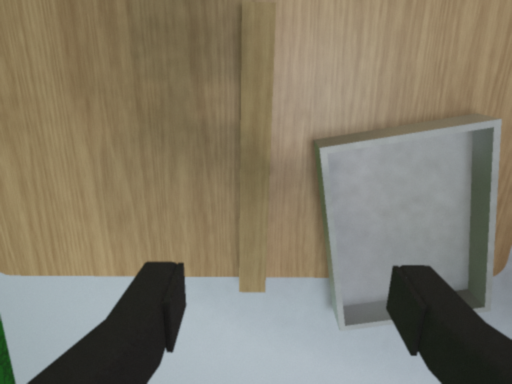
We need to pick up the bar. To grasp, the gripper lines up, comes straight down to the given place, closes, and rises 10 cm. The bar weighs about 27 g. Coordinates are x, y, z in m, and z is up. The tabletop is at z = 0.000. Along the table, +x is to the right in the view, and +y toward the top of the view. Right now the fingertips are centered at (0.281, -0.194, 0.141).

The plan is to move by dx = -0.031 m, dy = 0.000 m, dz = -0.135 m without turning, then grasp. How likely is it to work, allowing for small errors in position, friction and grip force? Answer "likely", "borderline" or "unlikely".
borderline

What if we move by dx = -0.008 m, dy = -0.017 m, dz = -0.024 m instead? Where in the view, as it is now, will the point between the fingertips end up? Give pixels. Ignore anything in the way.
(258, 288)

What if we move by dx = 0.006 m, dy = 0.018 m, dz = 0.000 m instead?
(312, 230)

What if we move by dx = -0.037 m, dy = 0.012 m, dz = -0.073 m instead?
(196, 174)

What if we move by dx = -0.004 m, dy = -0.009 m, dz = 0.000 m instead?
(271, 310)
